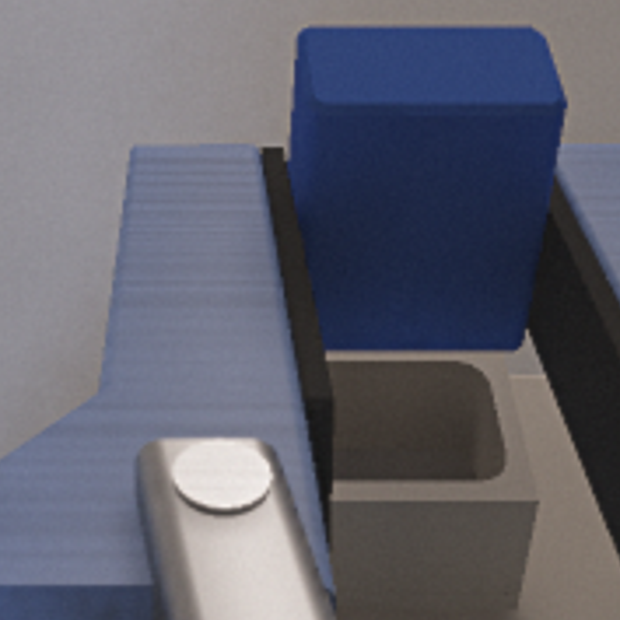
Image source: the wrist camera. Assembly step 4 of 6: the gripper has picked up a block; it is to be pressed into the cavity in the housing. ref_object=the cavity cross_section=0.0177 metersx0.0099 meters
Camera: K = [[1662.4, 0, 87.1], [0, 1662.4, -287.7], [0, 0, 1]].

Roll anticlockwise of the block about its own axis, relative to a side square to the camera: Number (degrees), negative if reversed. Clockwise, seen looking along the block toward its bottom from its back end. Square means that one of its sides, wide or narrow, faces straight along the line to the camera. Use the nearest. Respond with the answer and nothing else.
14
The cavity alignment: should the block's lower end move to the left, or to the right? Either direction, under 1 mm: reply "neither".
neither
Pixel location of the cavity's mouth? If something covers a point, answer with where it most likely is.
(375, 419)
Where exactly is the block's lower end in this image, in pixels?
(398, 307)
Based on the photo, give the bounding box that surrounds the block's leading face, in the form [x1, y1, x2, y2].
[285, 267, 518, 351]
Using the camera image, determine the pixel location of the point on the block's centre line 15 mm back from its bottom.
(418, 147)
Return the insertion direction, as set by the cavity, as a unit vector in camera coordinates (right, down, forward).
[0.01, 0.86, 0.51]
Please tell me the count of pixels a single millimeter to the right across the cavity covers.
14.2
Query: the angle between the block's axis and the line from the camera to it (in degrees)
41
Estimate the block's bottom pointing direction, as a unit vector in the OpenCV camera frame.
[0.01, 0.86, 0.50]
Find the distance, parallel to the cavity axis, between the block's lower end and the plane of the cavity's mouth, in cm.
1.19 cm
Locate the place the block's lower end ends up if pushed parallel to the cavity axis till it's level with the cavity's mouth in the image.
(385, 419)
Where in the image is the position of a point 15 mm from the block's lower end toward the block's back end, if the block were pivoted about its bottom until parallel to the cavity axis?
(417, 149)
